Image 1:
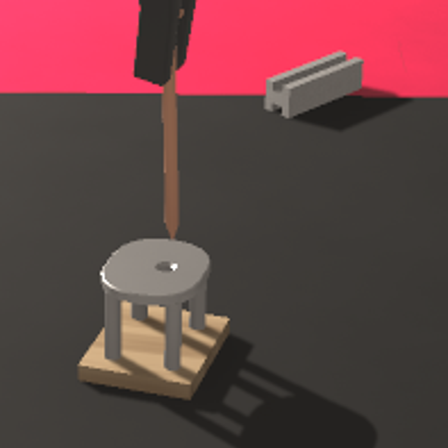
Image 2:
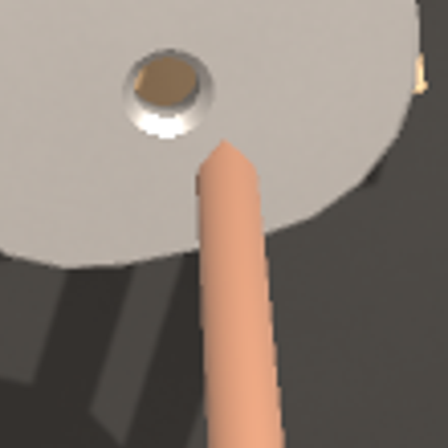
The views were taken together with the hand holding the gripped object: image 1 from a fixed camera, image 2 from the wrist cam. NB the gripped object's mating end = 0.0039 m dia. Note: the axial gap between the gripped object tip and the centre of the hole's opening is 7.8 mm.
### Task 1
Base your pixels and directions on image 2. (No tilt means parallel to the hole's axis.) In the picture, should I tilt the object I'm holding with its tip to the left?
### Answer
Yes

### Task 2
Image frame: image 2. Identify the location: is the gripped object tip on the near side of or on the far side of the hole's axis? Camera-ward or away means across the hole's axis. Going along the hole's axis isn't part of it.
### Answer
Far side

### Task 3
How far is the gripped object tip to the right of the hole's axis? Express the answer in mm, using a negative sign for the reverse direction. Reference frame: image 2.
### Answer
3

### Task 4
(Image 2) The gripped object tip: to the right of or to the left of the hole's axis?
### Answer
Right
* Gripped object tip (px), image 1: (172, 239)
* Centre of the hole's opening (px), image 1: (165, 266)
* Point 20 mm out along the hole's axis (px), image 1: (166, 206)
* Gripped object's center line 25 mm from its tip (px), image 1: (171, 165)
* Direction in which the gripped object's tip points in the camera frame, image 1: [-0.02, 0.83, 0.55]
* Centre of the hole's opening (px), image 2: (168, 93)
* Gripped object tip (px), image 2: (224, 143)
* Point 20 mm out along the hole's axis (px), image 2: (196, 214)
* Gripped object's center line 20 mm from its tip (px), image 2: (233, 277)
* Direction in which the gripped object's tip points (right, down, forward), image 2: [0.01, -0.44, 0.90]
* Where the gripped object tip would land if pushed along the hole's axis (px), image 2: (212, 99)
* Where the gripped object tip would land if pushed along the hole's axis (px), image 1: (172, 263)

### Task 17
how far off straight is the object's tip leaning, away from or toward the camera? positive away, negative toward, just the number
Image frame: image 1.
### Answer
+4°

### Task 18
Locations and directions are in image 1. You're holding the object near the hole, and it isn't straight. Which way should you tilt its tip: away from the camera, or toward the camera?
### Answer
toward
